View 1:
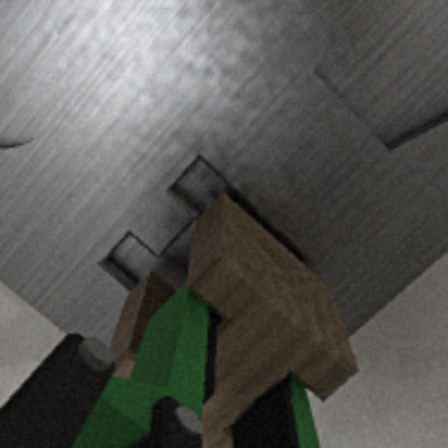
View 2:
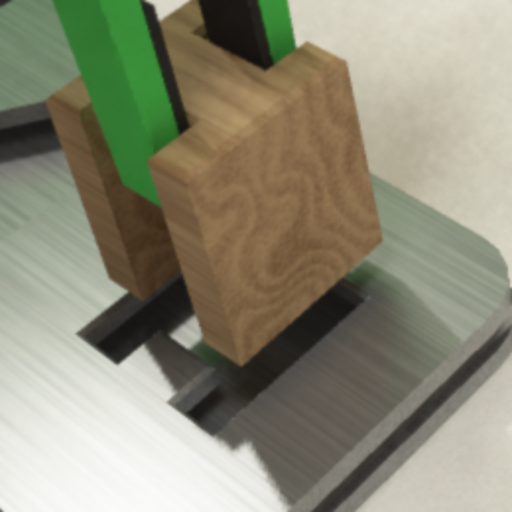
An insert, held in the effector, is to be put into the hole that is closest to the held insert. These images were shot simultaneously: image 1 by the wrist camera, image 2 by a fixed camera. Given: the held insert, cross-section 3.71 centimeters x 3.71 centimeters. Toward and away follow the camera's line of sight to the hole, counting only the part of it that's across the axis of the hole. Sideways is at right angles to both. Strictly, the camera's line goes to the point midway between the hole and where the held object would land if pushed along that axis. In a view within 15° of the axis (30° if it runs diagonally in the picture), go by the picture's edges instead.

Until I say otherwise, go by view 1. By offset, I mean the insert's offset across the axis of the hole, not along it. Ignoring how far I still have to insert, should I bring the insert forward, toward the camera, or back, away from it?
I should bring it forward.

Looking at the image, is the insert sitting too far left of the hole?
No
